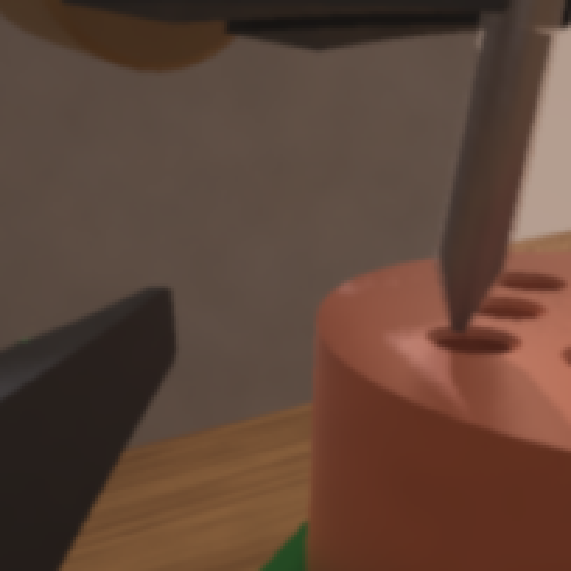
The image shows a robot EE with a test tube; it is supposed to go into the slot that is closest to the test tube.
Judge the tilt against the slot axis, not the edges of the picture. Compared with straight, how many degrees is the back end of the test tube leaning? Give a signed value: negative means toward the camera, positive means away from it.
+3°
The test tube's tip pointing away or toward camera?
toward
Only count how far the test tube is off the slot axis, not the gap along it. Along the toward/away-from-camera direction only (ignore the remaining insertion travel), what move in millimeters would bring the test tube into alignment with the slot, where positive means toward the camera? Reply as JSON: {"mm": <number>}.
{"mm": 3.8}
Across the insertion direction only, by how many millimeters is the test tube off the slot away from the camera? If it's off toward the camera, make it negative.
+3.8 mm
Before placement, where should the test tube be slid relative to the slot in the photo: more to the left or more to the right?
It should be slid more to the right.
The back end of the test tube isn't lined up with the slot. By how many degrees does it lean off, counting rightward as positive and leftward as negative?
+7°
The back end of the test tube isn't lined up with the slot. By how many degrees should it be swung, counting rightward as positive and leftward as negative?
-7°
